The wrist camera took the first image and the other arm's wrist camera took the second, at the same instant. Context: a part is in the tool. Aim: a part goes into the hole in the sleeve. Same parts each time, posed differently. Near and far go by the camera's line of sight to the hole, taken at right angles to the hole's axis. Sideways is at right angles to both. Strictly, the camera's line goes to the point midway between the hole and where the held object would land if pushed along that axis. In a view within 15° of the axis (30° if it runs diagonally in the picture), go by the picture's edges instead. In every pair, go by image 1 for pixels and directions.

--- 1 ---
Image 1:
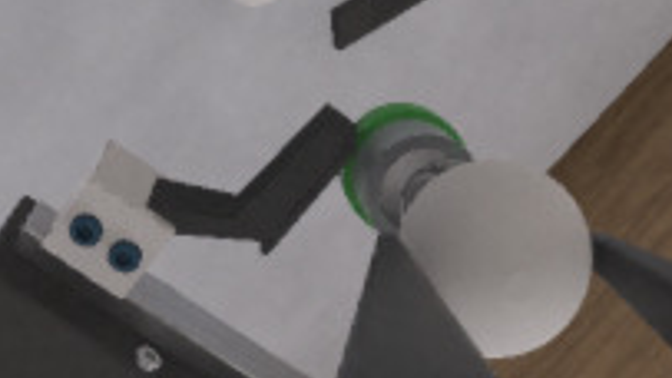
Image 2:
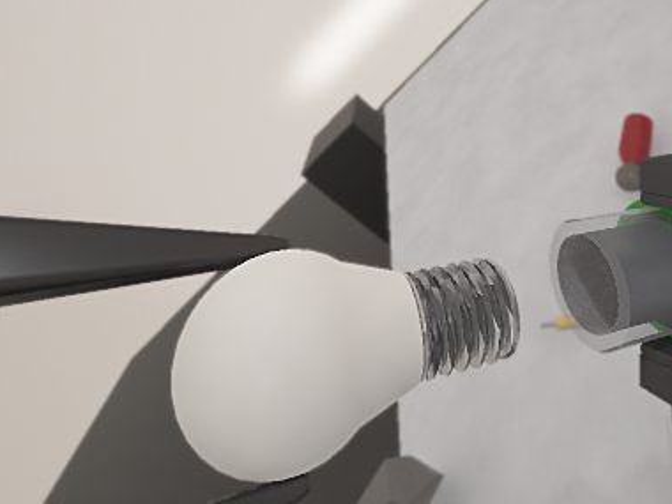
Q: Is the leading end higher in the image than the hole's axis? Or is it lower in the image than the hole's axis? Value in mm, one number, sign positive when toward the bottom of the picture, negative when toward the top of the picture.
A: -2
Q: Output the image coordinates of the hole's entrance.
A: [424, 194]
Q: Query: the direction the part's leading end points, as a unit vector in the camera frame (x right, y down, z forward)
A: [-0.01, -0.19, 0.98]

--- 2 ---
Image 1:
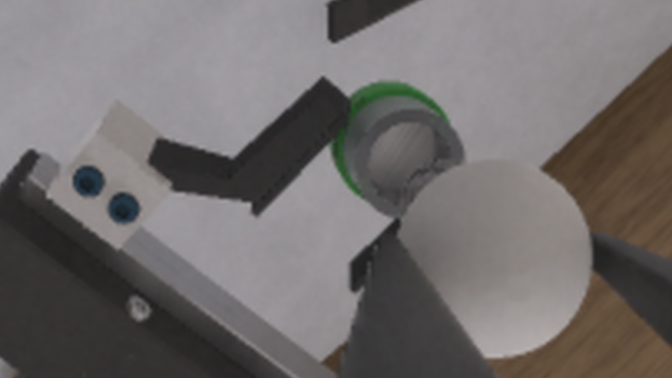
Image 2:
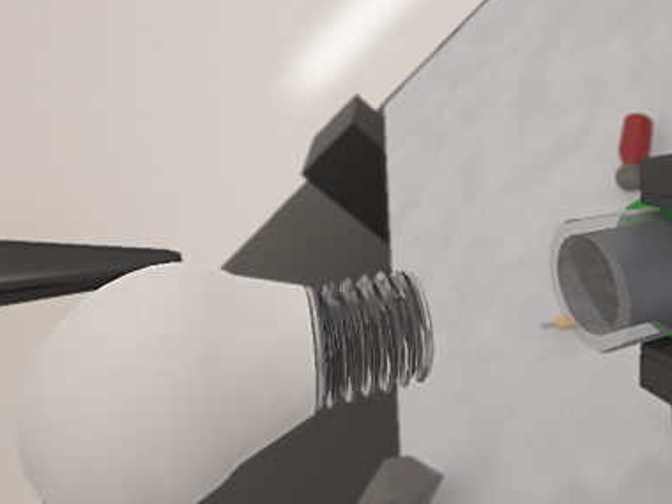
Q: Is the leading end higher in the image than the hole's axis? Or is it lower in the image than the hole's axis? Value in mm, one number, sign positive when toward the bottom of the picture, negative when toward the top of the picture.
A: 0
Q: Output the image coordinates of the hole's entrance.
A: [410, 165]
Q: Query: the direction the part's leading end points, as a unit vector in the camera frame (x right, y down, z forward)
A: [-0.01, -0.19, 0.98]

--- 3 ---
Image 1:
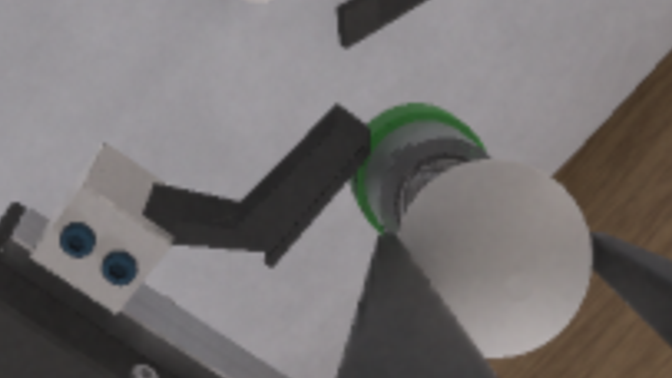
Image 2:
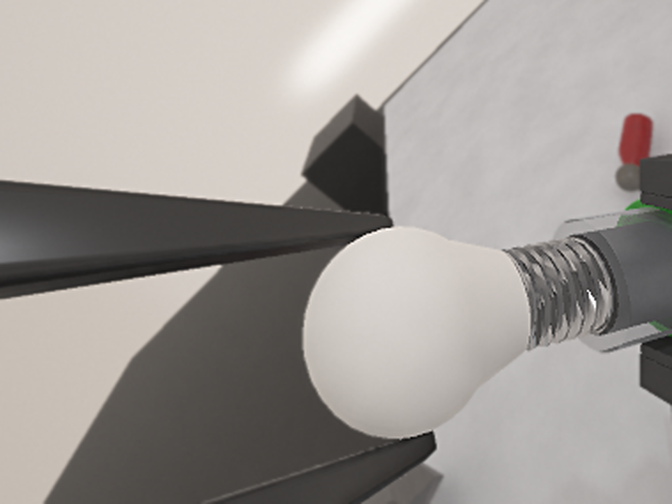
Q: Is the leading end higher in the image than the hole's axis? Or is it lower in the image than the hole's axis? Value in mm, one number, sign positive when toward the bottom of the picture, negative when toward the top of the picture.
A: 0
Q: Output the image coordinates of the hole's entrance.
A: [443, 202]
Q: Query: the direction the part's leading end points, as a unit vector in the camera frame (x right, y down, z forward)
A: [-0.01, -0.19, 0.98]

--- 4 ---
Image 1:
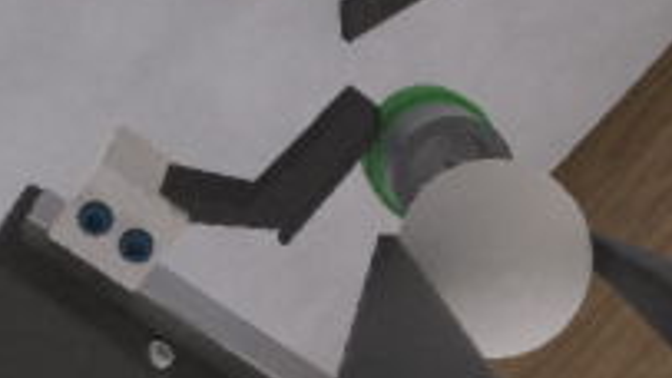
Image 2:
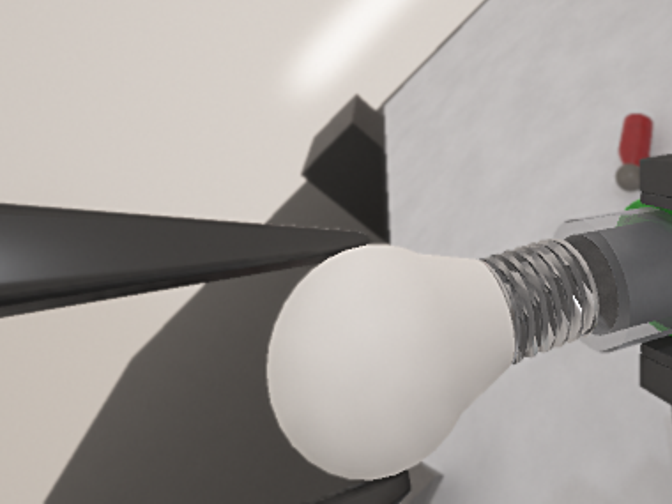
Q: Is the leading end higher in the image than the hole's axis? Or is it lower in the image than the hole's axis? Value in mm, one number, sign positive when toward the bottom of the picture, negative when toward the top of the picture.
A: 3
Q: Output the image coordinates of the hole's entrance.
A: [454, 178]
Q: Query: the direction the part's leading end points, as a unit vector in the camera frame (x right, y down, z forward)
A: [0.07, -0.19, 0.98]

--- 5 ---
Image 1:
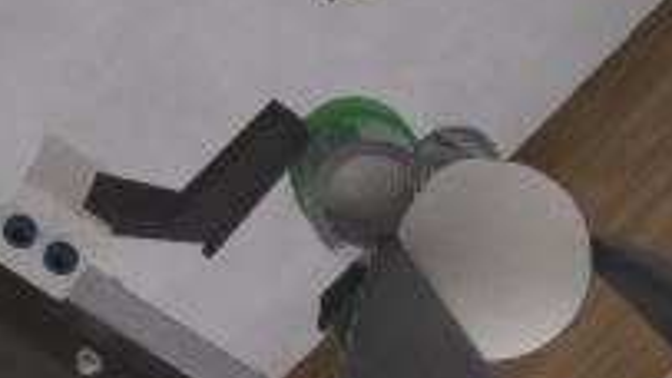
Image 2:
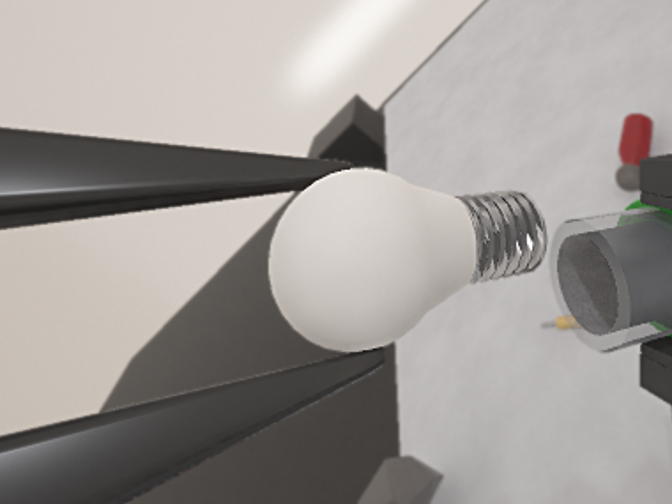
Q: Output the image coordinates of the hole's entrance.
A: [371, 202]
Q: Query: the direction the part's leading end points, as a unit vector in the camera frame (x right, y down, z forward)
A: [0.03, -0.38, 0.92]

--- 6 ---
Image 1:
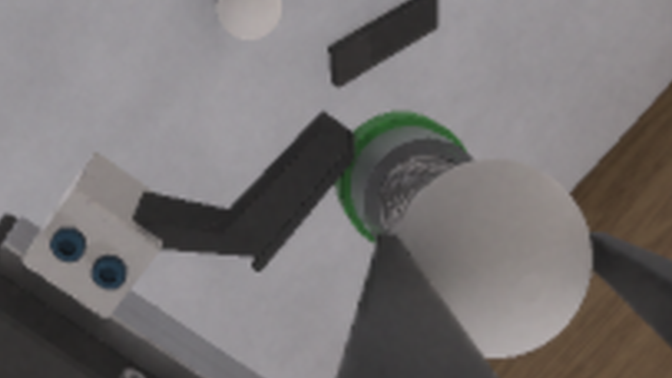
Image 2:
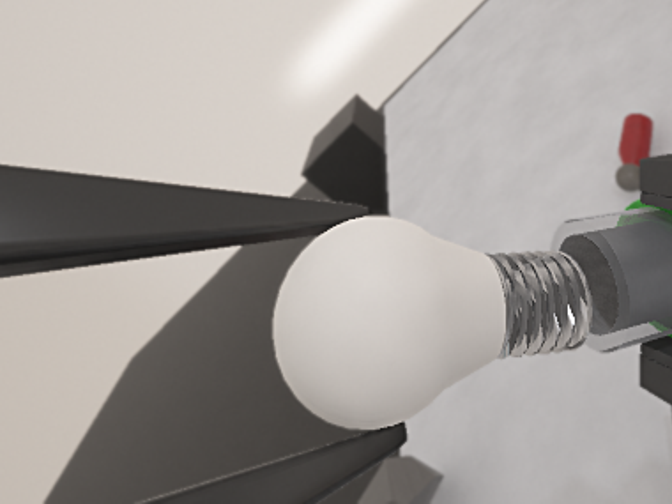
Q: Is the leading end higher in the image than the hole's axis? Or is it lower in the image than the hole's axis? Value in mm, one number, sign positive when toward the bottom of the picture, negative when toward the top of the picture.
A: -1
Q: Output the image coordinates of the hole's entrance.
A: [426, 202]
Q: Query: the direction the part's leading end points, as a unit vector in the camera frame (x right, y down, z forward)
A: [-0.12, -0.20, 0.97]
